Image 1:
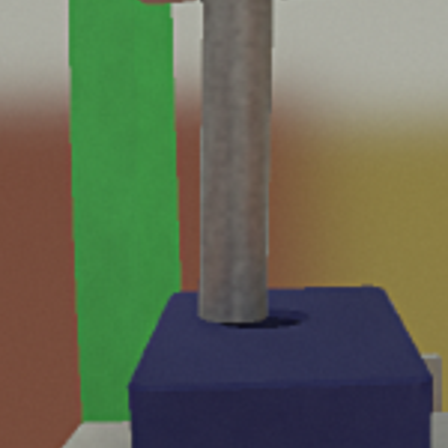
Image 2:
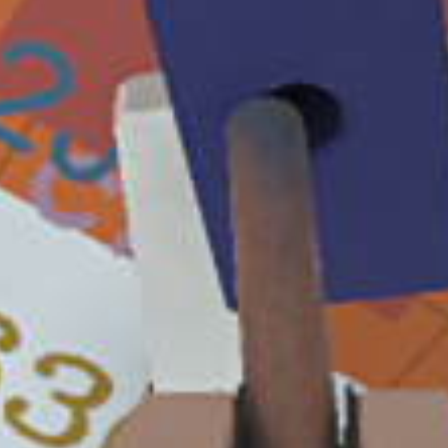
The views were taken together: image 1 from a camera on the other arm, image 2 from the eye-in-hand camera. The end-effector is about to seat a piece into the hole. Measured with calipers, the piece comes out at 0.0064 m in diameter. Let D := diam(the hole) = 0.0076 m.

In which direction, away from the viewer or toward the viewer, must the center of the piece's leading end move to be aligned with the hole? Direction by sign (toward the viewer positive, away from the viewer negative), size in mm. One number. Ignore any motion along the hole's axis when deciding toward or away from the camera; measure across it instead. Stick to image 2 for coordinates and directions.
0
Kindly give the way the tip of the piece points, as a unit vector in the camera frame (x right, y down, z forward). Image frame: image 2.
[-0.08, -0.75, 0.66]
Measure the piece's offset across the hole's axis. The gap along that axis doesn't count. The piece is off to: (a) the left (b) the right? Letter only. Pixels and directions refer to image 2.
a
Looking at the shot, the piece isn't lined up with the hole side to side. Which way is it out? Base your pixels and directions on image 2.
Left
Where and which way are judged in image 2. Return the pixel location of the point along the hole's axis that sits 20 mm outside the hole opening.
(306, 290)
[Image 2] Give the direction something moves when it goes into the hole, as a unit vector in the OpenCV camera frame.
[-0.03, -0.75, 0.66]
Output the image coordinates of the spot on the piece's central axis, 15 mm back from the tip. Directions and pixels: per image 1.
(235, 157)
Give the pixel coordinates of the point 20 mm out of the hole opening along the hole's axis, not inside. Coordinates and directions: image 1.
(257, 106)
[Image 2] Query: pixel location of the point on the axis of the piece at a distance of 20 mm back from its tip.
(280, 296)
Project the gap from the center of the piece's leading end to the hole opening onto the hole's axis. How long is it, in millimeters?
0 mm
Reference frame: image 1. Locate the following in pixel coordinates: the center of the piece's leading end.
(233, 315)
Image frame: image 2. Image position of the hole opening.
(299, 122)
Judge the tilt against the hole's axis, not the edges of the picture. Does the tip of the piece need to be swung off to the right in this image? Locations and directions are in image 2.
Yes.
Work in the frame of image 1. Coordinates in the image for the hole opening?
(263, 318)
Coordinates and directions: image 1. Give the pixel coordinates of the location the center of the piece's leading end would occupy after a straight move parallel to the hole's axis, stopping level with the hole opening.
(233, 318)
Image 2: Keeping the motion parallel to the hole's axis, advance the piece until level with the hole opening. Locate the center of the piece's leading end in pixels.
(264, 125)
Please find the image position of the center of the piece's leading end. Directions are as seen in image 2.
(264, 127)
